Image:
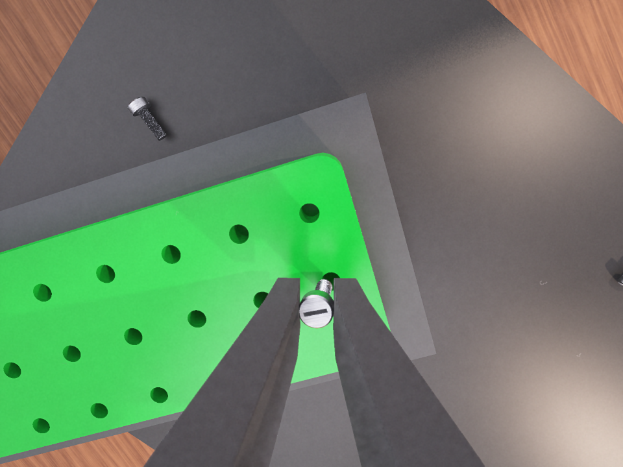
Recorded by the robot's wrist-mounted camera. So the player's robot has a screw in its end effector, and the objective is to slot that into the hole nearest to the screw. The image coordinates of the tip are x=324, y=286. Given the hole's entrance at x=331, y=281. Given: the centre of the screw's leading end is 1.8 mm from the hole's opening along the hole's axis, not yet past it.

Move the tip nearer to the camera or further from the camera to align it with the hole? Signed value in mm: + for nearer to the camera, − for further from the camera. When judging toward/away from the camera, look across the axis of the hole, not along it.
1.4
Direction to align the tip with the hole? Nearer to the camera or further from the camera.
nearer
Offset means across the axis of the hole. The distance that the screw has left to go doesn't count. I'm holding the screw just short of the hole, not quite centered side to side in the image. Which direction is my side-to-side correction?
Rightward.
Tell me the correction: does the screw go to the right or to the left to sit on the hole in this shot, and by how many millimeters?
To the right, 2.4 millimeters
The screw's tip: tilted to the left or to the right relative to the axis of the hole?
right
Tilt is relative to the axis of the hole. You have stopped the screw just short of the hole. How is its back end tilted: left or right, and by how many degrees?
Left, 6°
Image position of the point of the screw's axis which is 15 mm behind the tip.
x=319, y=302
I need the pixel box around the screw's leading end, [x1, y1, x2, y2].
[316, 279, 332, 293]
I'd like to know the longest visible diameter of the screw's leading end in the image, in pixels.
16
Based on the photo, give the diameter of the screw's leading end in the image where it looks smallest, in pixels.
14
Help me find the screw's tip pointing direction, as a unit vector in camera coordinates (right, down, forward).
[0.14, -0.23, 0.96]
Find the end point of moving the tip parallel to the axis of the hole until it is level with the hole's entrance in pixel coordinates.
x=324, y=284
